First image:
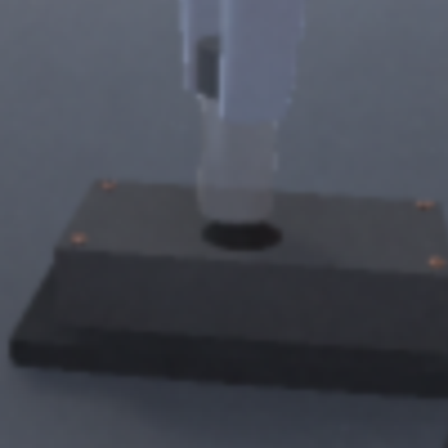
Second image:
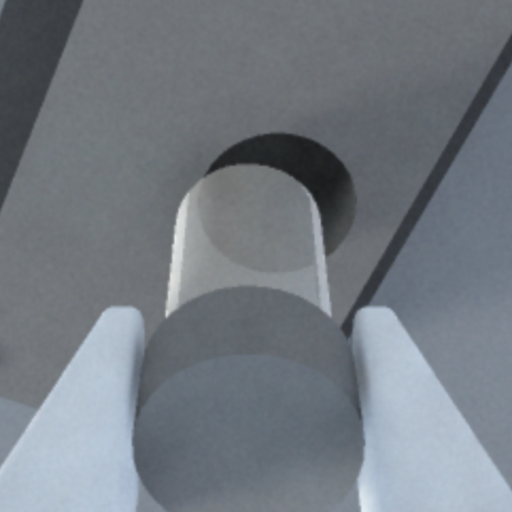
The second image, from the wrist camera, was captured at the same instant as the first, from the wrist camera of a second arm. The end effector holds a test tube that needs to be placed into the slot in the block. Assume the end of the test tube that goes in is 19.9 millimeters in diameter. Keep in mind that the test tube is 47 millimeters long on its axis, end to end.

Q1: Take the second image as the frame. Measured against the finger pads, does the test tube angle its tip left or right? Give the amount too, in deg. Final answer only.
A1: 0°
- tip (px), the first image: (235, 212)
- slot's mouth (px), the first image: (241, 234)
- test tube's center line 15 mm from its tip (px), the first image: (237, 160)
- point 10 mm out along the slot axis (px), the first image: (243, 200)
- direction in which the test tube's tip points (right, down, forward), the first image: [-0.02, 0.91, 0.41]
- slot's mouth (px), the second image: (277, 205)
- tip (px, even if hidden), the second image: (248, 225)
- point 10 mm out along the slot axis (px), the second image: (278, 240)
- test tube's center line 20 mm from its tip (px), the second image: (248, 305)
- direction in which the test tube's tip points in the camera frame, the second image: [0.00, -0.48, 0.88]
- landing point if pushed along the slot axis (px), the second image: (248, 208)
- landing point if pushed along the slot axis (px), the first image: (235, 229)
